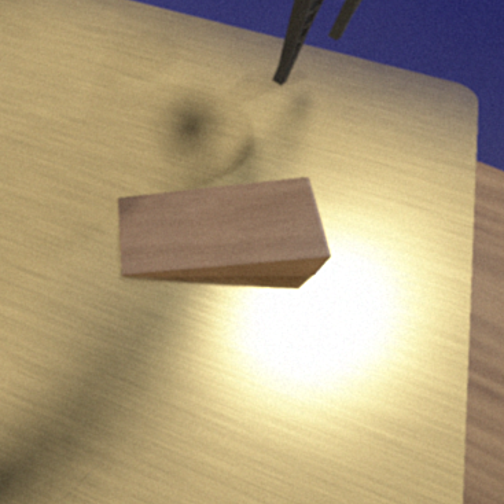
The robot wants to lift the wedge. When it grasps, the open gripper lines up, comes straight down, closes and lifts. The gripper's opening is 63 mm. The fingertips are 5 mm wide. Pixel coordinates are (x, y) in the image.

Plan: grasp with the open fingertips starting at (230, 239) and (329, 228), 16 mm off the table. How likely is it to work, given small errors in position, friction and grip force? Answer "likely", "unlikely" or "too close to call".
unlikely
